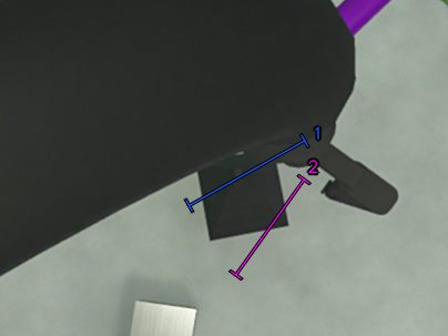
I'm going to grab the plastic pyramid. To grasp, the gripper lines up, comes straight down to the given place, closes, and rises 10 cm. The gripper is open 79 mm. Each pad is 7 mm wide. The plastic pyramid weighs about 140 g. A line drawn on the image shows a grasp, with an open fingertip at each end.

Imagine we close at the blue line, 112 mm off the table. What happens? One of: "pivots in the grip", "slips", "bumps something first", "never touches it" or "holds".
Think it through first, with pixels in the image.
Open fingertips: (189, 205) and (304, 140)
Way in: clear.
The fingers overlap it by 24 mm from their tips.
Width at the pads: 15 mm
Once gripped, the pads press on it about 15° from head-on.
Weight: about 140 g
Center of mass: (241, 189), 0 mm horizontally from the middle of where it's gripped
The pads can hold that.
Answer: holds
